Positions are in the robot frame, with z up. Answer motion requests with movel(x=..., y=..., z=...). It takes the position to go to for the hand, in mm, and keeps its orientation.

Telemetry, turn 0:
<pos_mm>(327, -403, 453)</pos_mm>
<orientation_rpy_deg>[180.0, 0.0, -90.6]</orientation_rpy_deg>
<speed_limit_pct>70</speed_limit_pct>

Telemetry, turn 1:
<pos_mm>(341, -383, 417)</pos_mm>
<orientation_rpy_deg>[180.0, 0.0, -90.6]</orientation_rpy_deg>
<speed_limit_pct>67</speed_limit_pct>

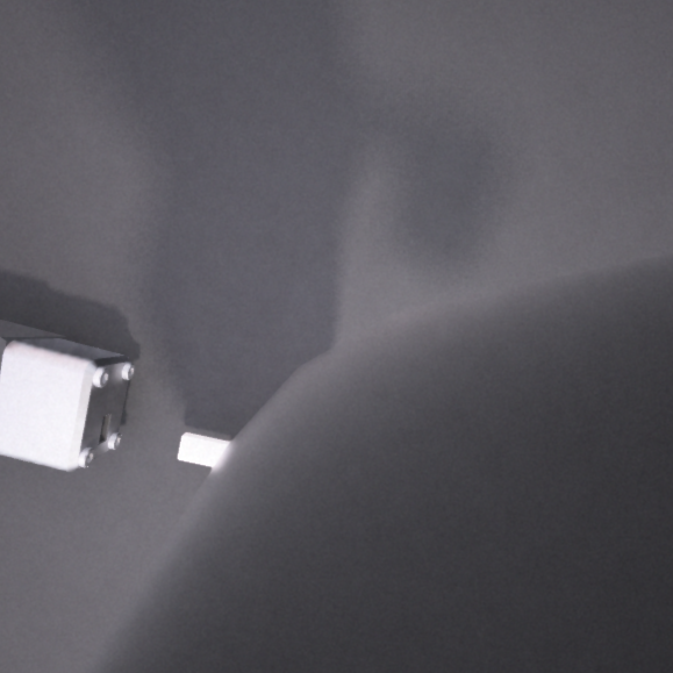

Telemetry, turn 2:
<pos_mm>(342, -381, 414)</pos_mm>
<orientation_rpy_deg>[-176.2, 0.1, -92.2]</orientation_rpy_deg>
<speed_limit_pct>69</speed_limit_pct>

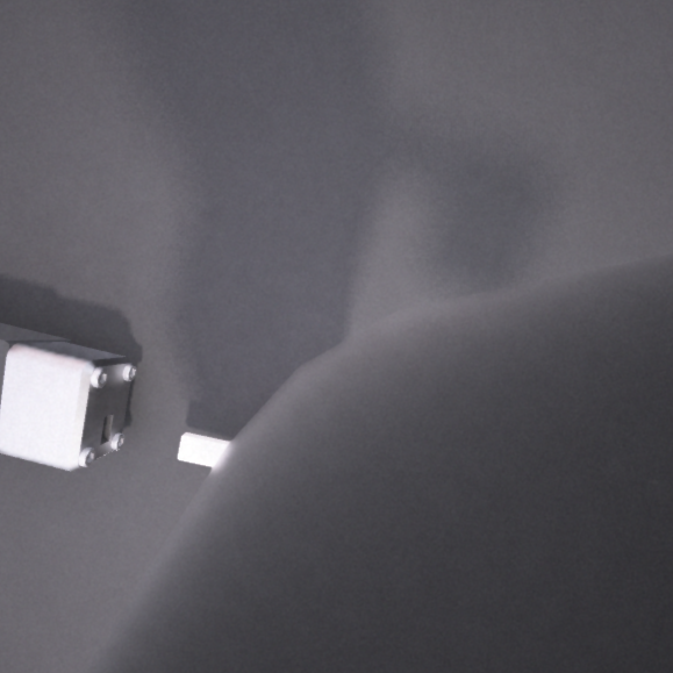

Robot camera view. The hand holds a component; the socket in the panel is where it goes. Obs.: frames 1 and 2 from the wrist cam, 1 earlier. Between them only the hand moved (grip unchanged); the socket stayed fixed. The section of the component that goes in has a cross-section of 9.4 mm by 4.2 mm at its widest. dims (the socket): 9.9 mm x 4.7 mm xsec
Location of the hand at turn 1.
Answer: (341, -383, 417)
